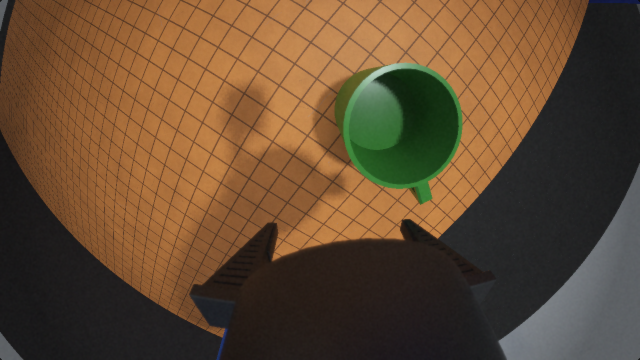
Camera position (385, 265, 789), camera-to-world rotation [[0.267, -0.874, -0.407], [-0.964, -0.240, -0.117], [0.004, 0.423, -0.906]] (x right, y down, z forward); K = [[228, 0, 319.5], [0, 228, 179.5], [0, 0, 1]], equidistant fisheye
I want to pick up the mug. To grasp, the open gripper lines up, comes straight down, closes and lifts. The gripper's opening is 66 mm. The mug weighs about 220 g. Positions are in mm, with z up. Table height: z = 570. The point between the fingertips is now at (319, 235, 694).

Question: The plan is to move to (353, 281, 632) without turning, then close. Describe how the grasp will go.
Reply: A finger hits the mug on the way in.

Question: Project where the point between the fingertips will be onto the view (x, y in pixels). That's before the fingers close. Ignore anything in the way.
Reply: (284, 120)
